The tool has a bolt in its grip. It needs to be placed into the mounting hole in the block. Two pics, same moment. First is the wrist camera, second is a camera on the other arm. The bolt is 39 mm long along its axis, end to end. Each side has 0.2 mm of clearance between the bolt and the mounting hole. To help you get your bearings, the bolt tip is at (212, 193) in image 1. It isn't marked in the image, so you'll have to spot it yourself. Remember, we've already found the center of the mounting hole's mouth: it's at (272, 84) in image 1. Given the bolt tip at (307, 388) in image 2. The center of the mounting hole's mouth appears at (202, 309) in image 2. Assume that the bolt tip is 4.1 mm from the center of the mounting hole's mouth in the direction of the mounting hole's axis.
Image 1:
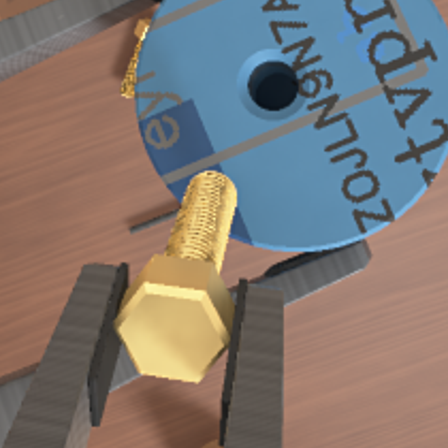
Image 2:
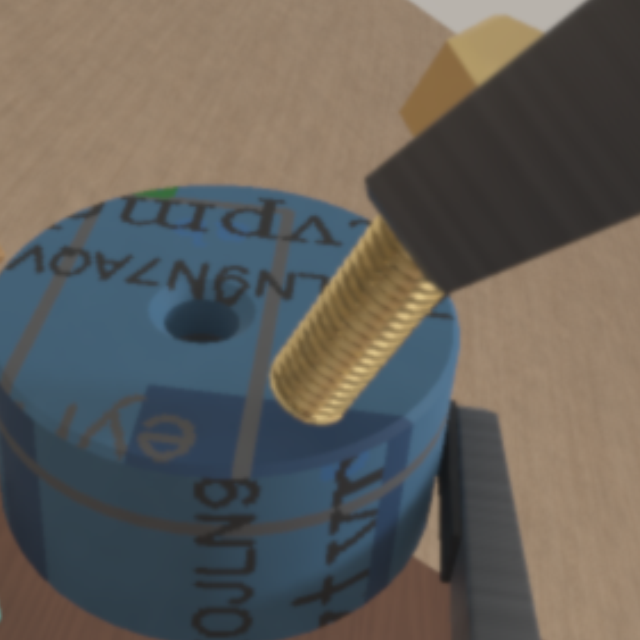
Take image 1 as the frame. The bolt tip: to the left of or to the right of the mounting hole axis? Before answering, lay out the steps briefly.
Tip at (212, 193), mounting hole at (272, 84)
Gap along the axis ≈ 4.1 mm
Pushed straight in, it lands at (215, 192)
Its miss has a component of 58.9 px to the left
Scale that way ≈ 6.23 px/mm
Offset = 58.9 / 6.23 = 9.5 mm
=> left

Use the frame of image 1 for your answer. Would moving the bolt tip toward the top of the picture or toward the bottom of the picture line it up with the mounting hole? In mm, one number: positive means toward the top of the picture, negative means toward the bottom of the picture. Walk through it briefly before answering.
Tip at (212, 193), mounting hole at (272, 84)
Gap along the axis ≈ 4.1 mm
Pushed straight in, it lands at (215, 192)
Its miss has a component of 107.8 px toward the bottom of the picture
Scale that way ≈ 6.24 px/mm
Offset = 107.8 / 6.24 = 17.3 mm
=> 17.3

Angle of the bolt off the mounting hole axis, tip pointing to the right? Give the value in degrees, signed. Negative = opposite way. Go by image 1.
2

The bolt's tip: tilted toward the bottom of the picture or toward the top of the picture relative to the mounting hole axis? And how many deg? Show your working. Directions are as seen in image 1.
Tip at (212, 193)
30 mm back along its center line: (182, 297)
If it were straight, that would be at (185, 198)
The difference has a component of 100.5 px toward the bottom of the picture
At about 8.17 px/mm, that's 100.5 / 8.17 = 12.3 mm
Its tail end leans asin(12.3 / 30) = 24° that way, so its tip points toward the top of the picture
=> up, 24°

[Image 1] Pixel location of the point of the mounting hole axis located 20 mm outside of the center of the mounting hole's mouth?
(266, 70)

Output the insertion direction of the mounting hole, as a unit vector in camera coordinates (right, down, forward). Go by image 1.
[0.16, 0.12, 0.98]

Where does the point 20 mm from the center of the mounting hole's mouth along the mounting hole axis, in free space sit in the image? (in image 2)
(205, 146)

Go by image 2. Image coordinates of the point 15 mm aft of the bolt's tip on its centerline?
(383, 289)

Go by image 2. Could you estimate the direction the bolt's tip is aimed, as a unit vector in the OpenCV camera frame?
[-0.35, 0.68, 0.64]

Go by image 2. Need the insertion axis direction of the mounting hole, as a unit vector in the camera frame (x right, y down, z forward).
[-0.02, 0.88, 0.48]

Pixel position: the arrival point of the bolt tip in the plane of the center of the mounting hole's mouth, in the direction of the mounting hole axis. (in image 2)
(304, 421)
